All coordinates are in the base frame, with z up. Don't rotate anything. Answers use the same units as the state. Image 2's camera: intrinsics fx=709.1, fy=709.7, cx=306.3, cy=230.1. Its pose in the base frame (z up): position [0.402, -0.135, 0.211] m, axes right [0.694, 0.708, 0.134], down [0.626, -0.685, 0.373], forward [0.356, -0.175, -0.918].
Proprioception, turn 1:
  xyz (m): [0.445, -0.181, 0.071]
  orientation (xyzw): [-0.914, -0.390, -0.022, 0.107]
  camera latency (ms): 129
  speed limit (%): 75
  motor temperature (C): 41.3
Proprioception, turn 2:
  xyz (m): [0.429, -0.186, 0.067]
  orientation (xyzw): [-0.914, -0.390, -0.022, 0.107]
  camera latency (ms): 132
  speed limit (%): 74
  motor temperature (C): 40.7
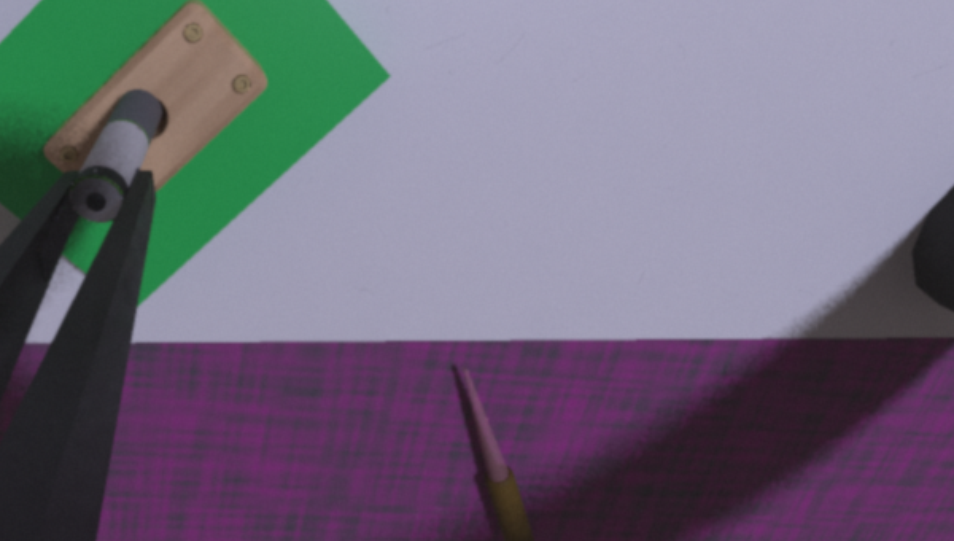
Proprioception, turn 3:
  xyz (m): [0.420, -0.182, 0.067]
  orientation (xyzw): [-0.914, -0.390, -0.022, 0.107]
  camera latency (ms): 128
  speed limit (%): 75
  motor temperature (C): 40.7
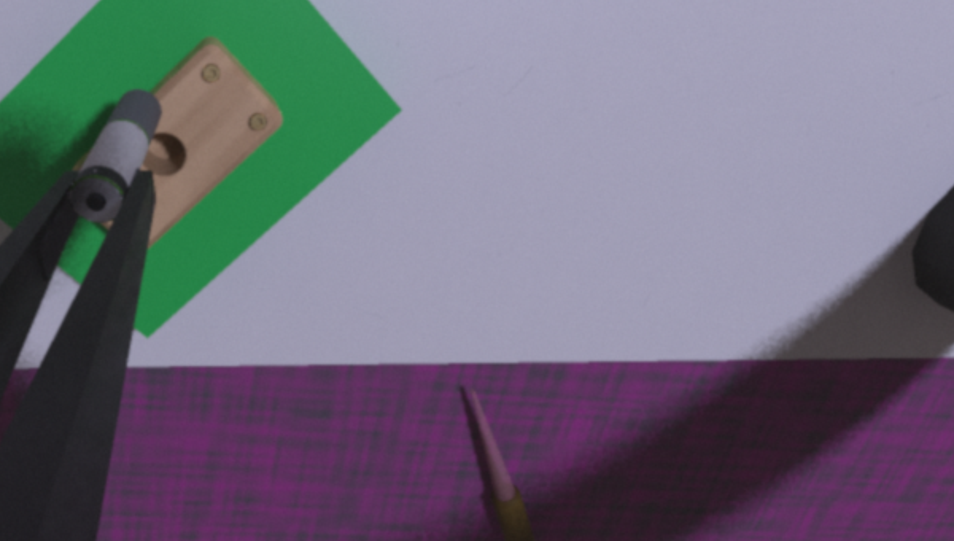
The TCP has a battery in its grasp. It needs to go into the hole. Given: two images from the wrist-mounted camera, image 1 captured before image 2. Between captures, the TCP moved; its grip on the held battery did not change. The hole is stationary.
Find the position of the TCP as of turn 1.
[0.445, -0.181, 0.071]
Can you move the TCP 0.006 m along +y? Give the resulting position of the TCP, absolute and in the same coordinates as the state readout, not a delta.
[0.420, -0.176, 0.067]
